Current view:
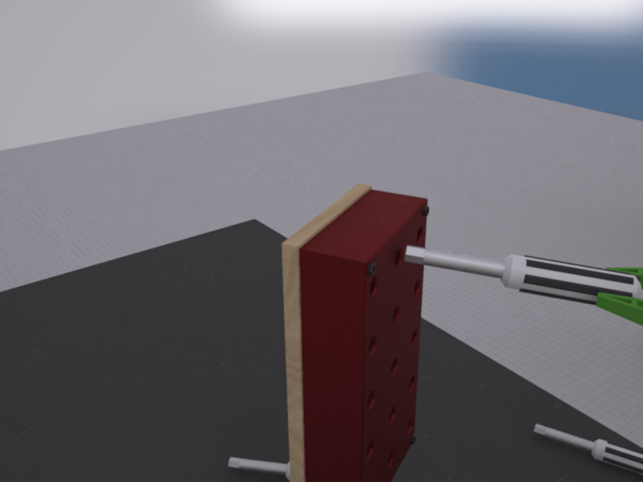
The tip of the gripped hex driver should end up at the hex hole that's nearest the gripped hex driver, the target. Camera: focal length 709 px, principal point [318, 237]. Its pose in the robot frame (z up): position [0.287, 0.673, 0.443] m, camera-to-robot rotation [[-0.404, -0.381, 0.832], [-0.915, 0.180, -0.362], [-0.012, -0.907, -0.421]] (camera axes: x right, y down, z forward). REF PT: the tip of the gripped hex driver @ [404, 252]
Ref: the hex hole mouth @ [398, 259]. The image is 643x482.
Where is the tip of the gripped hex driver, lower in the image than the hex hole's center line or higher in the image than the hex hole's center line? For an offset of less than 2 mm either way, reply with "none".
Higher
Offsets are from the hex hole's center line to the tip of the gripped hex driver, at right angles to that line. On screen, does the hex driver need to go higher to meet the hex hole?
No
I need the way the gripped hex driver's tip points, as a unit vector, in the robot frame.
[0.55, 0.82, 0.12]
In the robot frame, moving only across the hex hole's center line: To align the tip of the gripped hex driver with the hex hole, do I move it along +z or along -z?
-z
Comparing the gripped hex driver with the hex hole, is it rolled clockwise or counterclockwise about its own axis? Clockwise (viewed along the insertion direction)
Counterclockwise
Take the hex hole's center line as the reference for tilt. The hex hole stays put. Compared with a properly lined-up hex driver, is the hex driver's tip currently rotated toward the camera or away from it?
The tip is rotated 18° toward the camera.
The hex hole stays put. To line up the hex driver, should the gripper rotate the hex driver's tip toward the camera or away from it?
Rotate the tip 18° away from the camera.
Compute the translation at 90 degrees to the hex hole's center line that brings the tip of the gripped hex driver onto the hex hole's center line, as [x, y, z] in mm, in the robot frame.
[0.1, -0.1, -4.5]
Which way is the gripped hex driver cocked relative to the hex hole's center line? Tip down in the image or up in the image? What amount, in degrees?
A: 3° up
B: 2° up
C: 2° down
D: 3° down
C
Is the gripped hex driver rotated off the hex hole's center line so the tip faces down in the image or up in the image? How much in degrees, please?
Down, 2°
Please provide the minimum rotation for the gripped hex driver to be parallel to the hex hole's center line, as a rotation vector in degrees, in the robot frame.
[-4, 5, -17]
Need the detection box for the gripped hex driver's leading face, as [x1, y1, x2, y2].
[403, 246, 406, 259]
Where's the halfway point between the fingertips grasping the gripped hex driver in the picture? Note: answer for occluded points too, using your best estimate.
[601, 286]
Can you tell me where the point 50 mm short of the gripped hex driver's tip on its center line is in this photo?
[500, 269]
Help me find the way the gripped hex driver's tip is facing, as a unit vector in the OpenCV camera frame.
[-0.98, -0.17, 0.11]
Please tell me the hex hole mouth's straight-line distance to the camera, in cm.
38.1 cm
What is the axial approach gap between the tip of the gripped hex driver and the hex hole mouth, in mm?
3.5 mm
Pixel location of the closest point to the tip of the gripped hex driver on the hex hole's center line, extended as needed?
[404, 260]
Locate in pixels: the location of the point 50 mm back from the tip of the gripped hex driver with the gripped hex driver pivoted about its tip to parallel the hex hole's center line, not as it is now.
[499, 271]
